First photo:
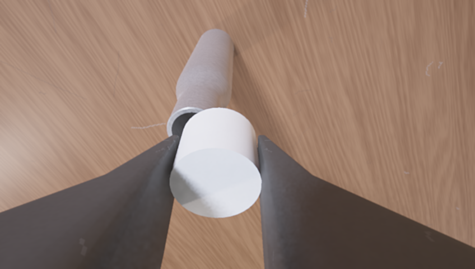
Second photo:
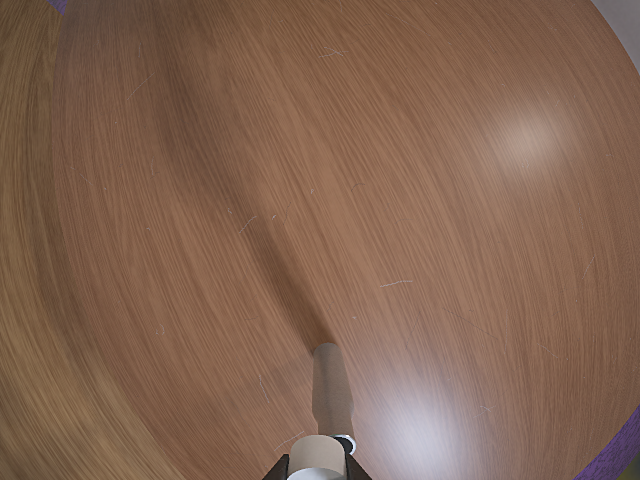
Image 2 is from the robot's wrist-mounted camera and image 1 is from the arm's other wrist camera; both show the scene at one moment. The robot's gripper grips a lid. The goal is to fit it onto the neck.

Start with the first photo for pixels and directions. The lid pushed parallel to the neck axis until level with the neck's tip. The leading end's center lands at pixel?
[220, 133]
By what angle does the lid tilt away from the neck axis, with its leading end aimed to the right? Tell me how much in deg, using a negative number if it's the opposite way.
-1
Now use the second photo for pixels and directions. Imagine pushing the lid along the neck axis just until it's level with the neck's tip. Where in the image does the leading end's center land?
[317, 447]
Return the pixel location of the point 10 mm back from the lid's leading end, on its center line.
[317, 469]
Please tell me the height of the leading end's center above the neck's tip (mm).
4.1
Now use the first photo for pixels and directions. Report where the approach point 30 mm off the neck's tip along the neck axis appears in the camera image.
[174, 200]
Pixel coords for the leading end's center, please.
[219, 140]
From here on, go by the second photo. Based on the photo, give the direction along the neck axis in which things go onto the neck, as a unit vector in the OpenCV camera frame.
[0.00, 0.00, 1.00]
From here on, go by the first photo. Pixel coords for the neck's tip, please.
[193, 131]
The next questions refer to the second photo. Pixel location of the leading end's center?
[317, 453]
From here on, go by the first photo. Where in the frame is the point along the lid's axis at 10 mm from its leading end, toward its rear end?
[217, 160]
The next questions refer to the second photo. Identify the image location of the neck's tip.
[337, 448]
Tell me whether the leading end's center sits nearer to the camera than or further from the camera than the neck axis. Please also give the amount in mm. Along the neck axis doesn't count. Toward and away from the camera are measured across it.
1.1 mm nearer
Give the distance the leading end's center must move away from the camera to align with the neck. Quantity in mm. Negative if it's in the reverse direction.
1.1
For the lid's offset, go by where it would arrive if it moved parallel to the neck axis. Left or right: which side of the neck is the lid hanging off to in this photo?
left
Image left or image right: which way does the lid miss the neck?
Image left
